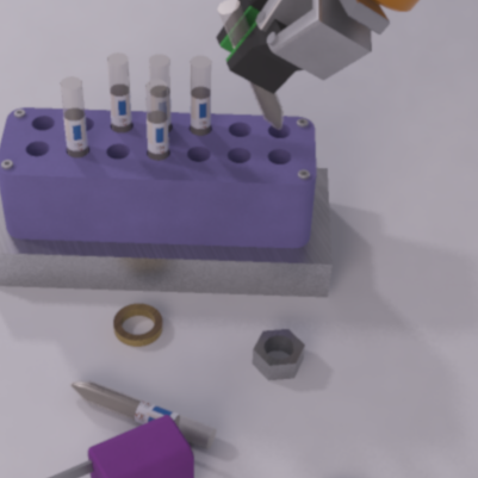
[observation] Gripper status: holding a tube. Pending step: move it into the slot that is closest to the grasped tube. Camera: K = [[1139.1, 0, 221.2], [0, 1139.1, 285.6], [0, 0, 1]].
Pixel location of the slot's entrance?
(279, 156)
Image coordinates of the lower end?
(279, 127)
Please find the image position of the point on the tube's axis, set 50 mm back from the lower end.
(240, 35)
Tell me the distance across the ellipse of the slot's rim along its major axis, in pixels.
24 px
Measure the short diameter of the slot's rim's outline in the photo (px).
16 px
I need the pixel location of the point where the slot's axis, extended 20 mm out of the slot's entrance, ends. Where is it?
(282, 120)
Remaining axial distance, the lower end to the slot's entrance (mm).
15.7 mm
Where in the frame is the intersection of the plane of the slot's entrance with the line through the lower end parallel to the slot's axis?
(277, 156)
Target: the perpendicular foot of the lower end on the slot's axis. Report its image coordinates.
(281, 128)
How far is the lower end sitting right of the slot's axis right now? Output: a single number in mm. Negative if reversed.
-0.9
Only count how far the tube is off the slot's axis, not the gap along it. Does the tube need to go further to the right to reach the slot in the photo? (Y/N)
Y
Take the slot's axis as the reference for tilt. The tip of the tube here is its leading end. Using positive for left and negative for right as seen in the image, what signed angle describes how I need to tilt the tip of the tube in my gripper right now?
20°
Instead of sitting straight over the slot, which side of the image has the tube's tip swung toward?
Right
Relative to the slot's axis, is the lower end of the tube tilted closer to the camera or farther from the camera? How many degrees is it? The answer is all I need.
farther, 4°
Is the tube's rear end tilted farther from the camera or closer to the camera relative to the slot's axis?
closer
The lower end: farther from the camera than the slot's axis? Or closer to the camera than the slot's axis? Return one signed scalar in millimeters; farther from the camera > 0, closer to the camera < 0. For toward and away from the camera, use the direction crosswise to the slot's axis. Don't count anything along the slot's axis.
0.1
